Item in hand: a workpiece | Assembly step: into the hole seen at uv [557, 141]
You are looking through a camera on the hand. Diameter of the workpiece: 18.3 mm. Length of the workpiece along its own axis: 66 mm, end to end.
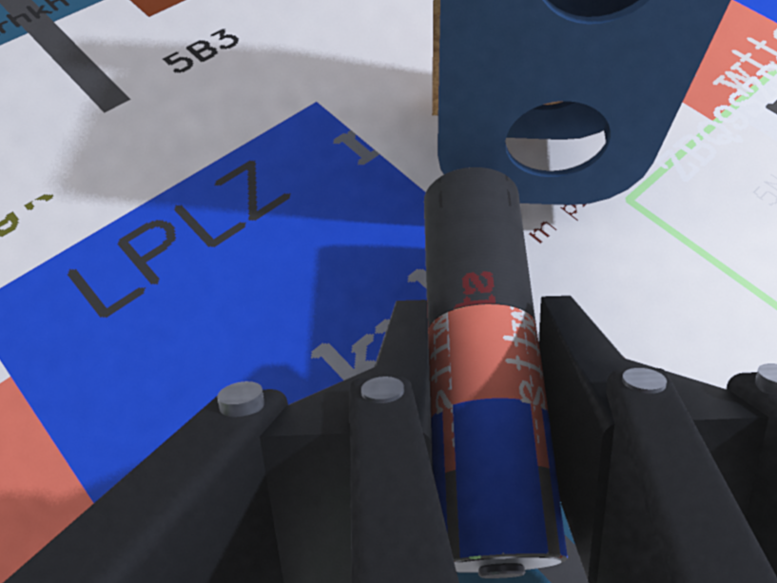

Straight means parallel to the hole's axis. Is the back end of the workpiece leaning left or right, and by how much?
Right, 4°
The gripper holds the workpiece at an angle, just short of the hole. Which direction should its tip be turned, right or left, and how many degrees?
Right, 4 degrees
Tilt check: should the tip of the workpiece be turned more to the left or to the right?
right
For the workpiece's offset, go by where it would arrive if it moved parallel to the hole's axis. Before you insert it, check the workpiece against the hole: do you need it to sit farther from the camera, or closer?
Closer
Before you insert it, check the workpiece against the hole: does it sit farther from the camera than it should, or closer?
Farther
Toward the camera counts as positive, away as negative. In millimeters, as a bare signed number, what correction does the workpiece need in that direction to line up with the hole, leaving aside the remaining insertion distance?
6.7
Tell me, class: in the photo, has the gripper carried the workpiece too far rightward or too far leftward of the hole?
It has carried it too far leftward.
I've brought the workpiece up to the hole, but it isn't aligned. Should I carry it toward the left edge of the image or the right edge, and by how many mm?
The right edge, 16.7 mm
